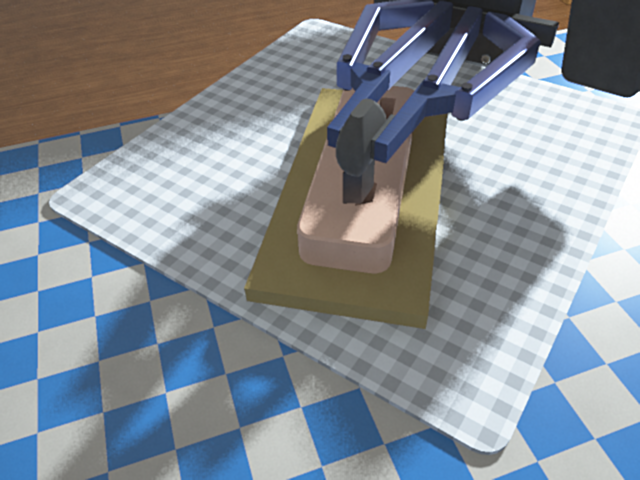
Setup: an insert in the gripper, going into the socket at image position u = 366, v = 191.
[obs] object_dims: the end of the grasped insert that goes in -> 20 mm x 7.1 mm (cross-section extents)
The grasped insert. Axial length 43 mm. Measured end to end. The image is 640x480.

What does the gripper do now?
Turn the insert 16° anticlockwise, as seen from its back end. Move the insert 3.0 mm to the right and 12.9 mm away from the viewer. Then guide it straight in.
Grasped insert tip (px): [360, 192]
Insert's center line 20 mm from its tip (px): [361, 155]
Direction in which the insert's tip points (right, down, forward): [0.03, 0.69, 0.72]
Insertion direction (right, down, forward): [0.03, 0.69, 0.72]
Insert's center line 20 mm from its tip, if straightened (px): [361, 155]
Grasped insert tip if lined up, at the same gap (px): [367, 173]
